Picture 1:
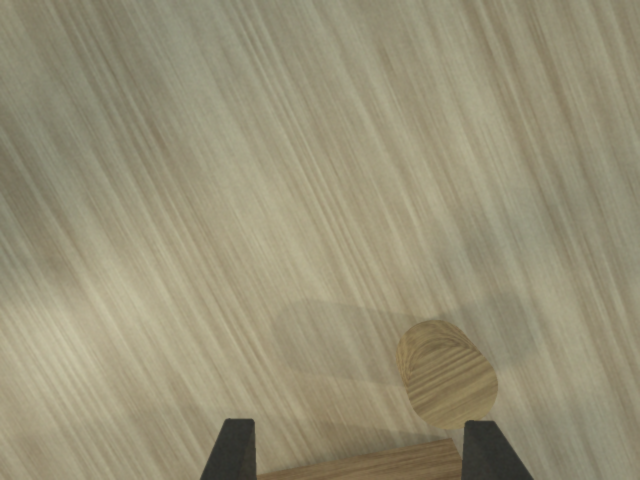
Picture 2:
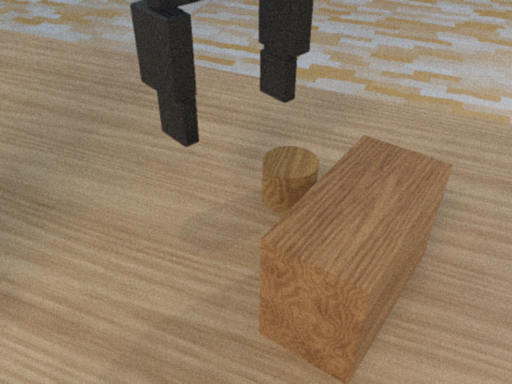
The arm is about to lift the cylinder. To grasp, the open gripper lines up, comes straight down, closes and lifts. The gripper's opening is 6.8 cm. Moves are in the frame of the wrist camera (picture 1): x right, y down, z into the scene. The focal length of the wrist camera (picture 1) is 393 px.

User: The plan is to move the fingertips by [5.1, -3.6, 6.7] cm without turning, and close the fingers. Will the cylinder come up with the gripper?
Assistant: No
